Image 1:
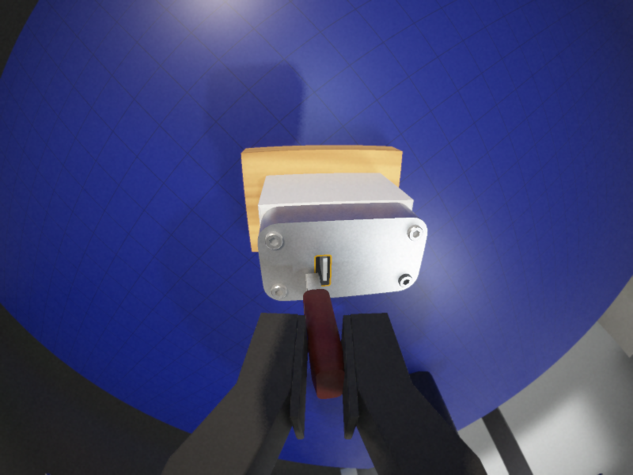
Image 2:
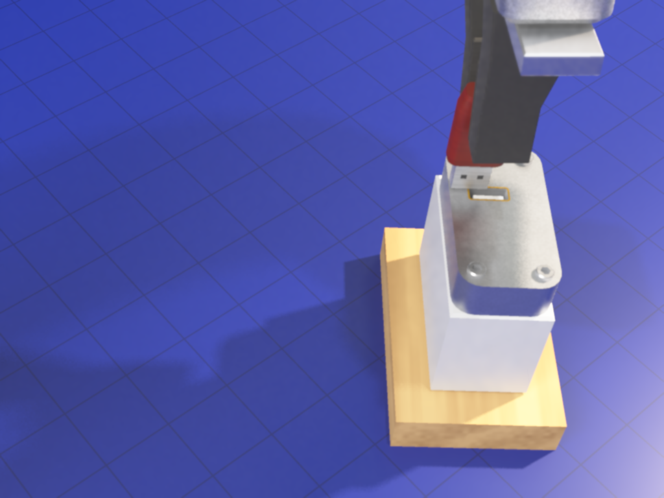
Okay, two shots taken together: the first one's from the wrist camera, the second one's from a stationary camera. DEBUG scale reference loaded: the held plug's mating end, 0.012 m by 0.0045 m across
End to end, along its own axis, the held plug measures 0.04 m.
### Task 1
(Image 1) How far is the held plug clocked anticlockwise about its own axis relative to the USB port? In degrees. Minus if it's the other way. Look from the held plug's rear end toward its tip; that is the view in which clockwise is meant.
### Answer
1
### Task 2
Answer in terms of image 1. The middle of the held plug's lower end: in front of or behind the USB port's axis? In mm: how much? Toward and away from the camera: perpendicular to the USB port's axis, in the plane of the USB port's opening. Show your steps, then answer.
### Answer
Image 1: tip at (312, 286), USB port at (322, 271)
Image 2: tip at (468, 183), USB port at (488, 193)
Let g be the gap along the axis, d the offset away from image 1's camera, and s the offset to the right in image 1
s ≈ -4.5 mm
In image 1 it looks 4.5 mm out along the axis: 0.59 g + 0.8 d + 0.03 s = 4.5
In image 2 it looks 1.3 mm out along the axis: 0.69 g - 0.31 d - 0.65 s = 1.3
Solving: g = 0.2 mm, d = 5.7 mm
=> Behind, 5.7 mm
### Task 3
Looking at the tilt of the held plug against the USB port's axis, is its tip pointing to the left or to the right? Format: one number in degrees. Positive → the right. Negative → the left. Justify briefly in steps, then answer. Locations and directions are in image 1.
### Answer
Tip at (312, 286)
30 mm back along its center line: (324, 353)
If it were straight, that would be at (323, 353)
The difference has a component of 1.0 px to the right
At about 3.66 px/mm, that's 1.0 / 3.66 = 0.3 mm
Its rear end leans asin(0.3 / 30) = 1° that way, so its tip points to the left
=> -1
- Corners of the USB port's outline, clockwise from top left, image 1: (315, 256), (330, 255), (329, 284), (315, 285)
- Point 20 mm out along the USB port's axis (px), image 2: (500, 149)
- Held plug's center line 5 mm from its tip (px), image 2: (470, 173)
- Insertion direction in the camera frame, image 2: [-0.07, 0.63, 0.77]
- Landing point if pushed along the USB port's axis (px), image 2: (468, 184)
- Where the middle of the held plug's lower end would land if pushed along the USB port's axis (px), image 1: (312, 286)
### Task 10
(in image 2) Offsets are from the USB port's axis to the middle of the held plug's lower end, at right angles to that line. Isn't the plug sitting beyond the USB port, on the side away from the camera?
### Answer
Yes
